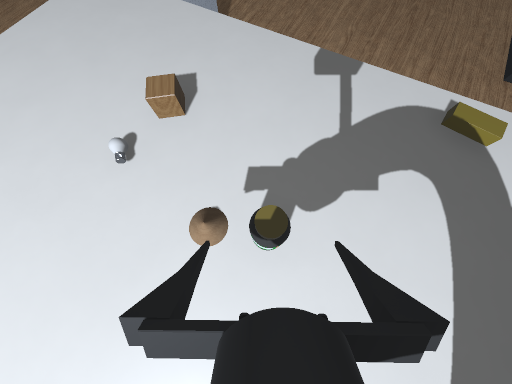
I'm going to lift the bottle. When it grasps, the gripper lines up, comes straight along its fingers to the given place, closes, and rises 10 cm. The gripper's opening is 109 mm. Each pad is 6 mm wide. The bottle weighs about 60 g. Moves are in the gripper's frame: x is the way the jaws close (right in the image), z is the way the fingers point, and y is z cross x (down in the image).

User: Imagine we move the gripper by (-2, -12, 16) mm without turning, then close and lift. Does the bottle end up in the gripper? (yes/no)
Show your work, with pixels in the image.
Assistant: Open fingertips: (210, 221) and (328, 221)
Their height above the table: 61 mm
Way in: clear.
The fingers overlap it by 25 mm from their tips.
Width at the pads: 33 mm
Once gripped, the pads press on it about 30° from head-on.
Weight: about 60 g
Center of mass: (269, 229)
The pads can hold that.
Answer: yes
